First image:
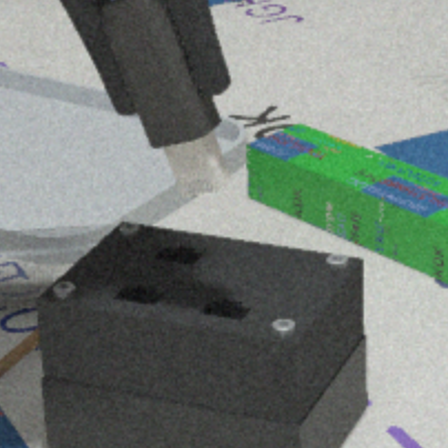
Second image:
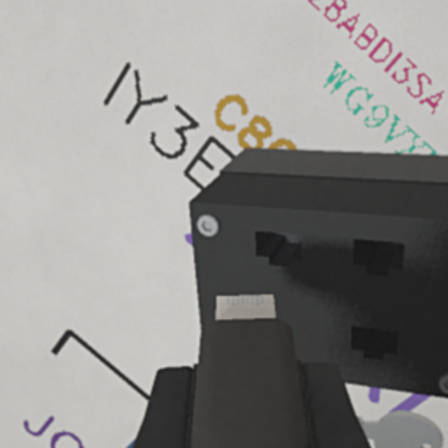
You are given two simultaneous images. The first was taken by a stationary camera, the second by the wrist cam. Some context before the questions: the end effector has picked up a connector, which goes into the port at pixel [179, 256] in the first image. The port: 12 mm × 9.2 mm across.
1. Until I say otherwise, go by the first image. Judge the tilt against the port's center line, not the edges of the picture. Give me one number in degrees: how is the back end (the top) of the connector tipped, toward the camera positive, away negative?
-9°

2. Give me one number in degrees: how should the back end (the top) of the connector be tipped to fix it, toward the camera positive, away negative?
+9°

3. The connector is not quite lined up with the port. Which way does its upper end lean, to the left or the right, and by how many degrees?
To the left, 17°

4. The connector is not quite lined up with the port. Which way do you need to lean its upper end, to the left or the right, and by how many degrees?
To the right, 17°

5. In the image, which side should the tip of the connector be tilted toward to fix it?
Left

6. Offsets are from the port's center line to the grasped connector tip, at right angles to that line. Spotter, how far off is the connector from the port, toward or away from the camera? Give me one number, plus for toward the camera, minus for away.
+32.3 mm

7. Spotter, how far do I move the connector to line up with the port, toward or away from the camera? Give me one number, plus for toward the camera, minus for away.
-32.3 mm

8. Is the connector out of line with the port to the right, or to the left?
right

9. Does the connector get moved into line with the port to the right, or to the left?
left

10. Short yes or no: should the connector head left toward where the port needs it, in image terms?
Yes
